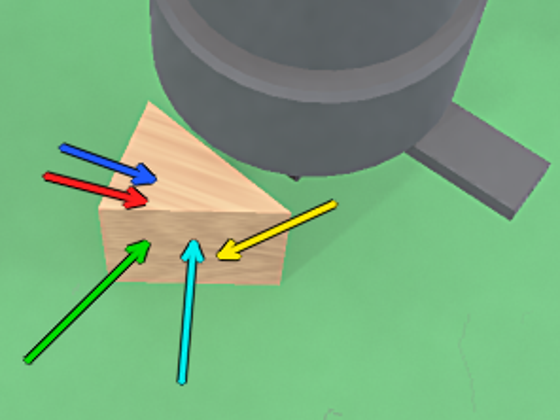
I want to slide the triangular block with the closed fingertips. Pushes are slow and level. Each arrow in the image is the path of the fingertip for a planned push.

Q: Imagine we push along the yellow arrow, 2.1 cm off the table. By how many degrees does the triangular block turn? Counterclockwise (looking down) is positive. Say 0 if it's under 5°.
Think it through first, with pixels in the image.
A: The push goes from (333, 204) to (221, 255).
In the image, it goes mostly left.
The center of mass is at (179, 213).
The push's line passes below the center of mass.
Pushing left, below the center of mass, turns it clockwise.
Answer: -53
